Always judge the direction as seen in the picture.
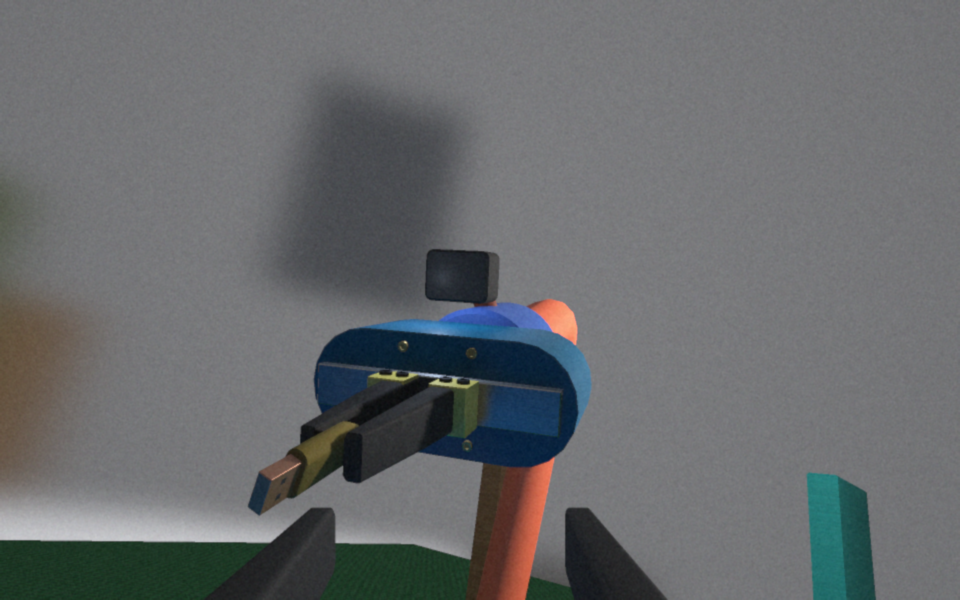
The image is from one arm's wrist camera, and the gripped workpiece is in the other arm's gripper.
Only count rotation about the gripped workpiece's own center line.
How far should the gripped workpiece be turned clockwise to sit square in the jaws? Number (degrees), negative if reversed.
-22
